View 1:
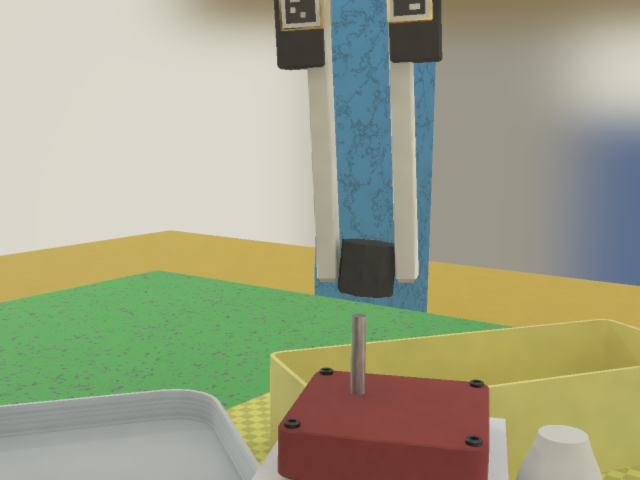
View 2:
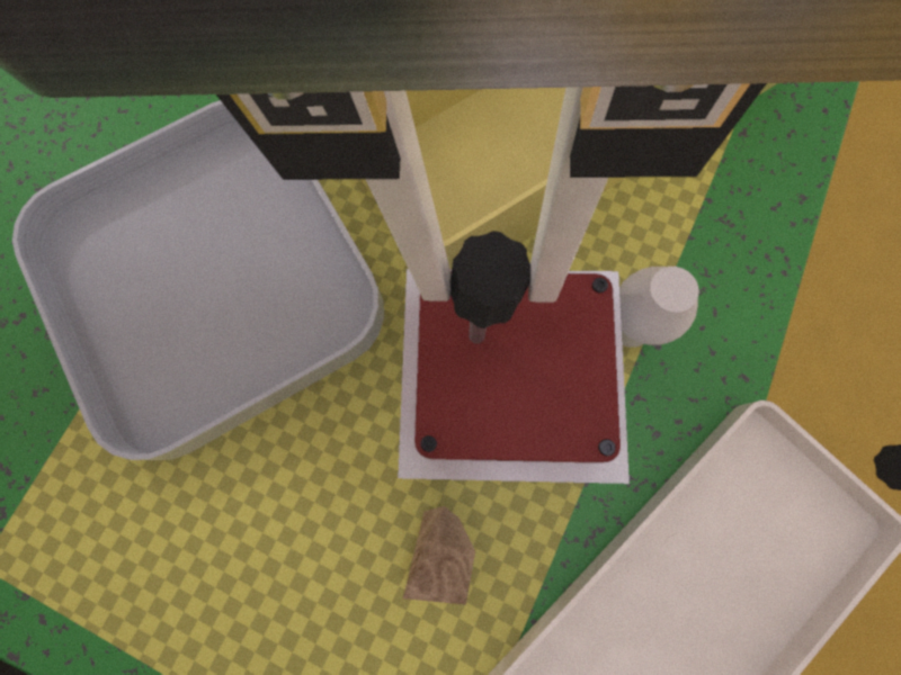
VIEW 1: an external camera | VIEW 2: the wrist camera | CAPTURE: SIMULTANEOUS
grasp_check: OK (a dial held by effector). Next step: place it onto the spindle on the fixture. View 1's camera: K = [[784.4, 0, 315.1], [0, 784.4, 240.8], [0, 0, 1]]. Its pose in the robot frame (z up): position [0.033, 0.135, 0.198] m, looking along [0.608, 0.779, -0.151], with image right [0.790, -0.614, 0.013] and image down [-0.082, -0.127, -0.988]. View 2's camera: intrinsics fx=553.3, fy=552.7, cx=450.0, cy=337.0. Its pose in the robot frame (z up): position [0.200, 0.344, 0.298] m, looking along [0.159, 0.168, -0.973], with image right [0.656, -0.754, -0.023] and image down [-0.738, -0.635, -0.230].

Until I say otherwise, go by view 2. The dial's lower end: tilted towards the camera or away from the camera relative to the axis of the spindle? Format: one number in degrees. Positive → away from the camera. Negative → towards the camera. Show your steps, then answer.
If it were straight, the dial would be seen about 18° from end-on
It's seen about 22° from end-on
Its rear end leans 22 - 18 = 4° away from the camera, so its lower end points towards the camera
So: -4
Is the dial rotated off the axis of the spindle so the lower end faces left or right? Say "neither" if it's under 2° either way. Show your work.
Lower end at (484, 294)
20 mm back along its center line: (492, 269)
If it were straight, that would be at (487, 272)
The difference has a component of 4.7 px right
At about 3.5 px/mm, that's 4.7 / 3.5 = 1.3 mm
Its rear end leans asin(1.3 / 20) = 4° that way, so its lower end points left
So: Left
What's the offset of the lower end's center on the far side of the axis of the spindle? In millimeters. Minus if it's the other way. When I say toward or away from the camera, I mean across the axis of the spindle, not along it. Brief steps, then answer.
View 2: lower end at (484, 294), spindle at (479, 313)
View 1: lower end at (364, 292), spindle at (359, 315)
Let g be the gap along the axis, d the offset away from view 2's camera, and s the offset to the right in view 2
s ≈ 1.1 mm
In view 2 it looks 6.3 mm out along the axis: 0.27 g + 0.96 d - 0.01 s = 6.3
In view 1 it looks 9.5 mm out along the axis: 0.97 g + 0.23 d - 0.06 s = 9.5
Solving: g = 8.9 mm, d = 4.1 mm
So: 4.1
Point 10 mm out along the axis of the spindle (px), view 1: (359, 291)
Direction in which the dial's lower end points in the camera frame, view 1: [-0.10, 0.99, 0.11]
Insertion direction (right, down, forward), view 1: [-0.01, 0.99, 0.15]
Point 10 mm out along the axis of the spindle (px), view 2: (480, 304)
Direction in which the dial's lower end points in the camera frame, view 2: [-0.05, 0.28, 0.96]
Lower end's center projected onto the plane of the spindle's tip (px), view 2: (483, 302)
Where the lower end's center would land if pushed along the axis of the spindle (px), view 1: (364, 313)
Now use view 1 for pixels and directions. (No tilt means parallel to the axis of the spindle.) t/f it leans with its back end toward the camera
false
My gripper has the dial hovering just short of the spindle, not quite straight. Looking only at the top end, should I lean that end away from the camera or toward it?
Toward the camera.
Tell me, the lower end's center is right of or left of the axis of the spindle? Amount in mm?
Right, 2.1 mm
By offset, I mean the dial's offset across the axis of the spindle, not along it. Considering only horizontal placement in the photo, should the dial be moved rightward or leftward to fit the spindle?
It should be moved leftward.
